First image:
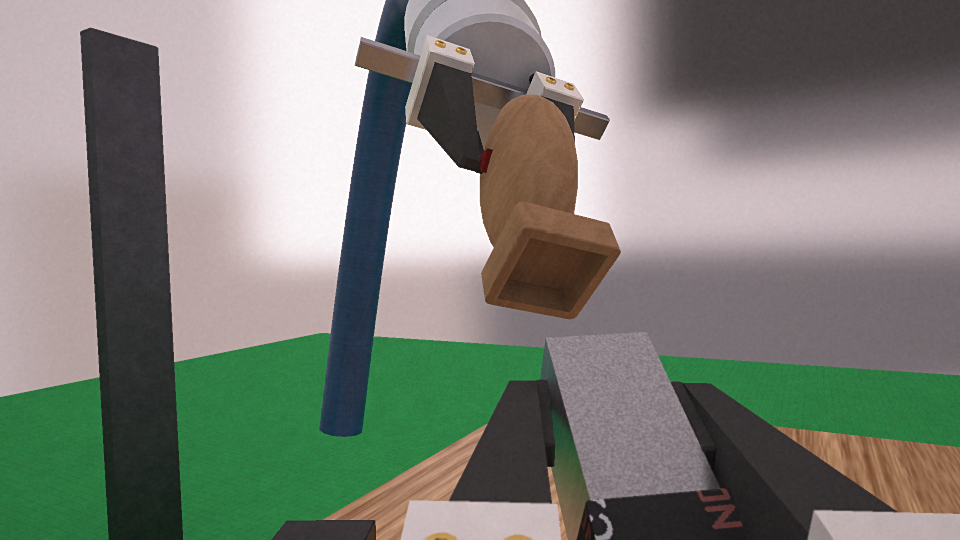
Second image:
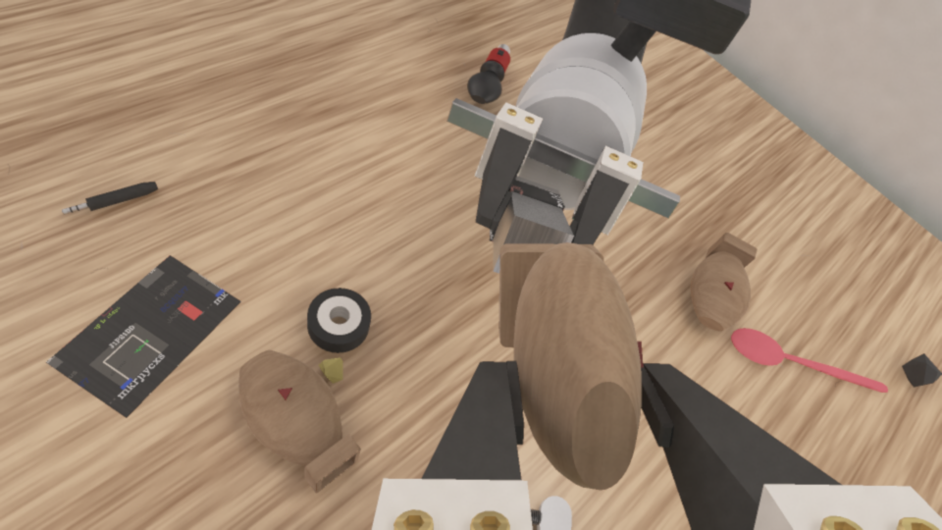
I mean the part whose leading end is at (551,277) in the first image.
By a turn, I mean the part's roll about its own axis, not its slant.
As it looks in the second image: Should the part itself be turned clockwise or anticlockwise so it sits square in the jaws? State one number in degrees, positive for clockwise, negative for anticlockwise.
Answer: 0

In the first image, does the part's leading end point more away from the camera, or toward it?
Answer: toward

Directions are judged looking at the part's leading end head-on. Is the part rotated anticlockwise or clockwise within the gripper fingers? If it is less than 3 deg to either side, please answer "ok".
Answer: ok
